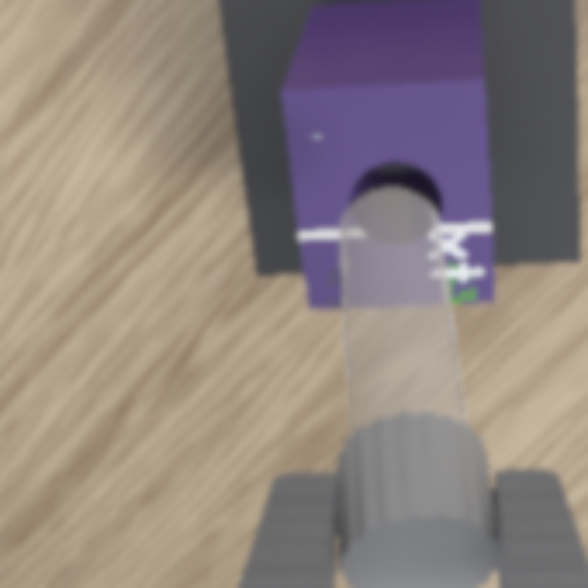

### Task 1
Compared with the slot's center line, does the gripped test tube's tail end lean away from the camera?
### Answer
yes
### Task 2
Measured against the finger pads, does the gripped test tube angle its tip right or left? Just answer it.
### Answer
left
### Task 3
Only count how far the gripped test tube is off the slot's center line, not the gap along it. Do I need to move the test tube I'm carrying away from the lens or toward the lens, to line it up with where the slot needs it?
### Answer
I need to move it away from the lens.
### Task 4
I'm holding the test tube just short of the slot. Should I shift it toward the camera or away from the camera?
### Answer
I should shift it away from the camera.
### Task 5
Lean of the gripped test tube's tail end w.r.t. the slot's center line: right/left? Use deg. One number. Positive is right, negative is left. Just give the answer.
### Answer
7
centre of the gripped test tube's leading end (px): [389, 223]
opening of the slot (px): [396, 204]
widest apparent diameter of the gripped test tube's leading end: 89 px
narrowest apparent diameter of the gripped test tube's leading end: 68 px
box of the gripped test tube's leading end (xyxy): [344, 188, 433, 257]
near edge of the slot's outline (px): [400, 161]
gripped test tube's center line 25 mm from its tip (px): [402, 367]
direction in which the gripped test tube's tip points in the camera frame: [-0.05, -0.61, 0.79]
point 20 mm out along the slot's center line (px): [389, 272]
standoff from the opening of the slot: 0.022 m
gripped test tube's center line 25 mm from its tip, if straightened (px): [377, 329]
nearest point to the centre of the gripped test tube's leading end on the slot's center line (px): [388, 280]
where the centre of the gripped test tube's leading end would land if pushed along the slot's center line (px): [397, 152]
